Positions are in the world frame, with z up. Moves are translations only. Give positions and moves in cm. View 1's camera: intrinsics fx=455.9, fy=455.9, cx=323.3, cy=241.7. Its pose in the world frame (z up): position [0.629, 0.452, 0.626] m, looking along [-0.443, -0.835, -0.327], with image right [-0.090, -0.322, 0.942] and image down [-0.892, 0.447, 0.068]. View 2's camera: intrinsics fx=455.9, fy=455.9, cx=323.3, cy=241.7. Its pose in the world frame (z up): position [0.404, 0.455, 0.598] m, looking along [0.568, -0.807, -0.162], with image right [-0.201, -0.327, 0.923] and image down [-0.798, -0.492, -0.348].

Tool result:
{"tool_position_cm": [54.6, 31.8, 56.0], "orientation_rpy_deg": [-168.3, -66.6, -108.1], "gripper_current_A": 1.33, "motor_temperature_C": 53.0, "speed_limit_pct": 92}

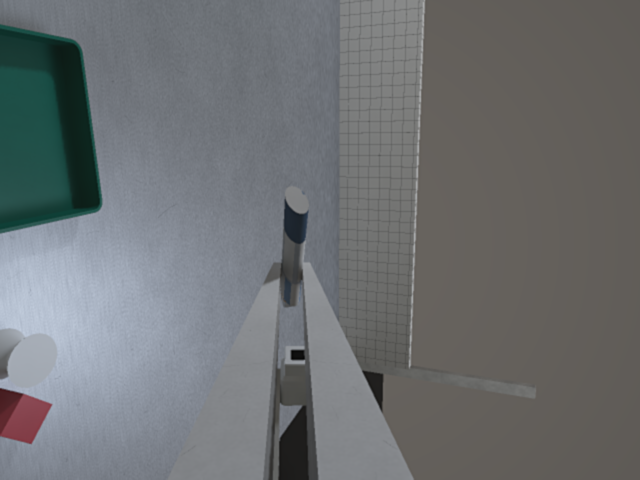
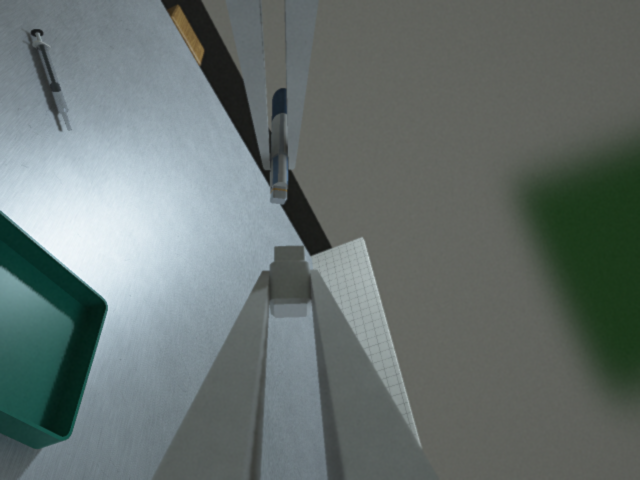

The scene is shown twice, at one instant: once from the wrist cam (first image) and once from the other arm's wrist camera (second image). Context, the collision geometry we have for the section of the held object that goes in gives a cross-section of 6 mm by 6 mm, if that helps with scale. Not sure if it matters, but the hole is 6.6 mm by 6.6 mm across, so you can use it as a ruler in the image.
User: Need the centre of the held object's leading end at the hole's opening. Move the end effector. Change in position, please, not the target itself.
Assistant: [-2.7, 0.0, 0.0]
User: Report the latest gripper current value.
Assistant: 1.33 A
